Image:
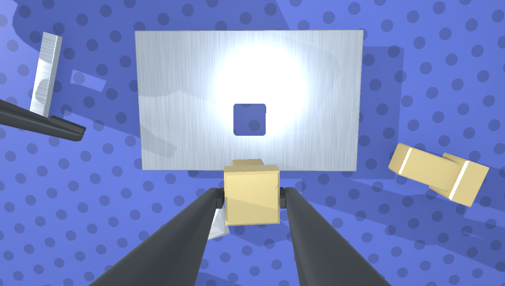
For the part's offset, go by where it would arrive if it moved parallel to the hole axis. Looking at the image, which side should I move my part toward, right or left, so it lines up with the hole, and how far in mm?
Right, 1.3 mm
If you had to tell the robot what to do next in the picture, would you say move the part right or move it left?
I'd say move it right.
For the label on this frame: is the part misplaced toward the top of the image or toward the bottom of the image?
Bottom
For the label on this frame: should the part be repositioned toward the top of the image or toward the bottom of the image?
Top
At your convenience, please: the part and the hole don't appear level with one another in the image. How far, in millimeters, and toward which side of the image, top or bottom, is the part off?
Toward the bottom, 27.2 mm
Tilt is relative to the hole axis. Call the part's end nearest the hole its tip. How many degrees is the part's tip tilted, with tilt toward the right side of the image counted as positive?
-5°
